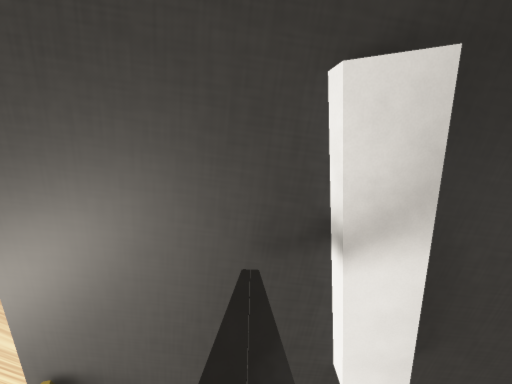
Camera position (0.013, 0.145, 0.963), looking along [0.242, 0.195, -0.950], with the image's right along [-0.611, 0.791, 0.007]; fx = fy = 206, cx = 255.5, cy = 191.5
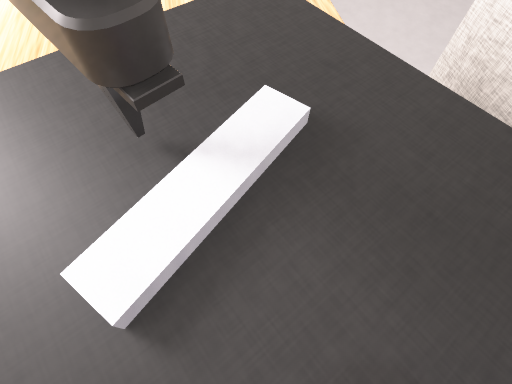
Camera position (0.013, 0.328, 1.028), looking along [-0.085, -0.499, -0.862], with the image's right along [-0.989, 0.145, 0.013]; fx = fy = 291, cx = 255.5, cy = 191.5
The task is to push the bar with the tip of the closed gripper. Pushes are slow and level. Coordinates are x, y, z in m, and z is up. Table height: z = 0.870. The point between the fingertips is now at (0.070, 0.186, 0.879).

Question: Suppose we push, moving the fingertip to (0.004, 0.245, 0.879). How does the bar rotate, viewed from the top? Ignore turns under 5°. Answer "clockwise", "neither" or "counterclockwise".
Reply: clockwise

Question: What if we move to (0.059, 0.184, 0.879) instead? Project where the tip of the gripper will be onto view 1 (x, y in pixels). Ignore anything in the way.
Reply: (260, 256)

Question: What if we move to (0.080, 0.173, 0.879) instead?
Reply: (216, 273)

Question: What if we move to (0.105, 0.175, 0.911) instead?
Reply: (169, 377)

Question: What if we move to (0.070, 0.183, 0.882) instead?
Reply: (246, 274)

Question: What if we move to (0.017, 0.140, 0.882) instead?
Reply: (238, 124)
